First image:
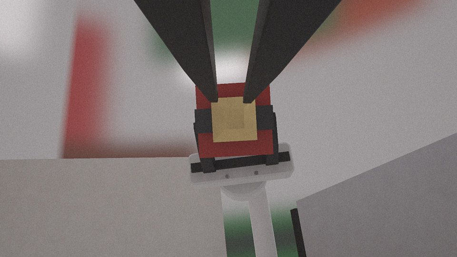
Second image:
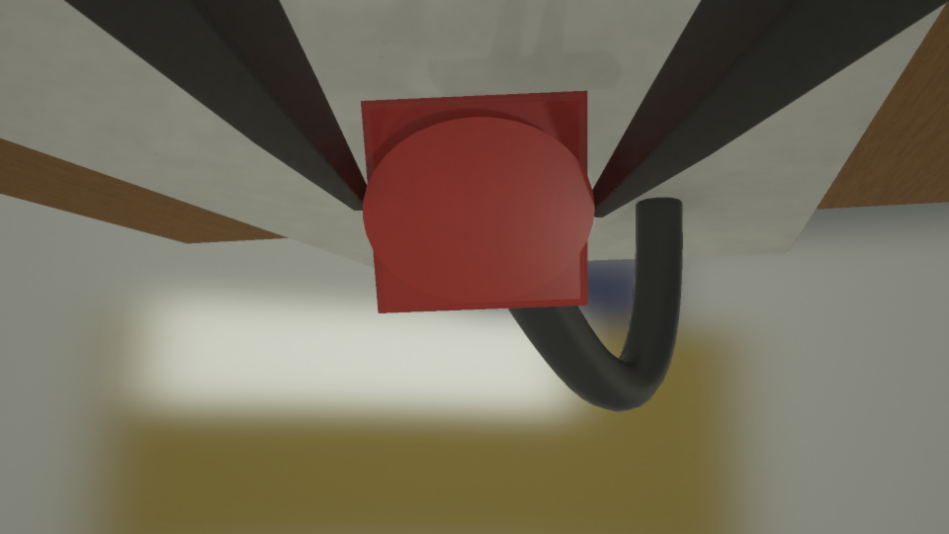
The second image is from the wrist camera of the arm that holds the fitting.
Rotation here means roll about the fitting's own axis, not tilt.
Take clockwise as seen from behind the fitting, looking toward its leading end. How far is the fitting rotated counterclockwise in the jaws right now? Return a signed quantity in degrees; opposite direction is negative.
4

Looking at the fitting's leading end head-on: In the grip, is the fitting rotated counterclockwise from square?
no
